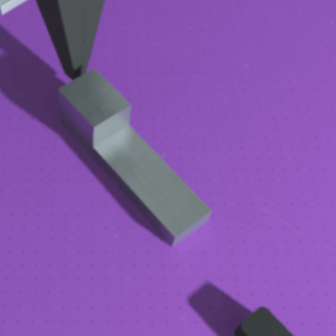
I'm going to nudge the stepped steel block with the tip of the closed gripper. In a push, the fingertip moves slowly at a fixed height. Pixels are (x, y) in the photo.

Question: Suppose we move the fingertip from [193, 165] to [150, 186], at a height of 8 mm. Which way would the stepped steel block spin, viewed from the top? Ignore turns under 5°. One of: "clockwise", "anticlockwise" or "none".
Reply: clockwise
